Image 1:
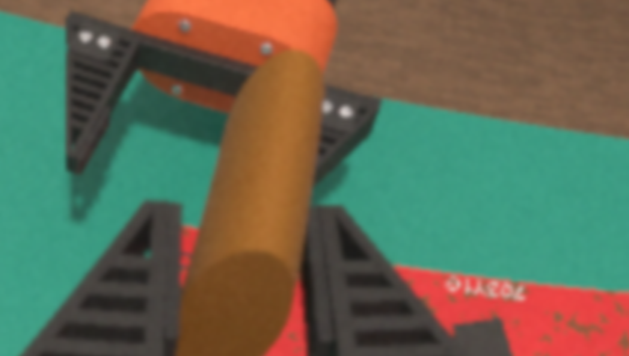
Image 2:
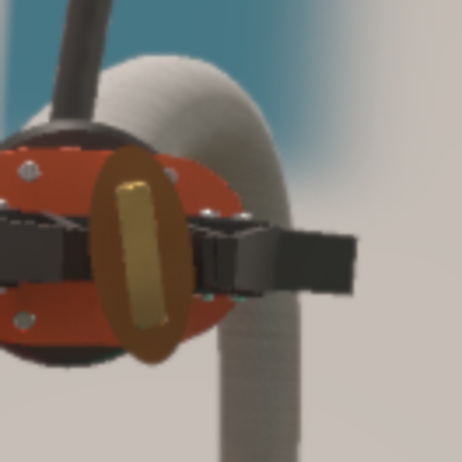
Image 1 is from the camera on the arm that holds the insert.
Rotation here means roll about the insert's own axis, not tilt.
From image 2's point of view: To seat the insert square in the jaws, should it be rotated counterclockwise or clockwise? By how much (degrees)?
clockwise, 10°
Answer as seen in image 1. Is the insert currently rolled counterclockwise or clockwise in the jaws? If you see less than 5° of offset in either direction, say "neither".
clockwise
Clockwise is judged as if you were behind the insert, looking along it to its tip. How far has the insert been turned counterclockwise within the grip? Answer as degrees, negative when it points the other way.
-10
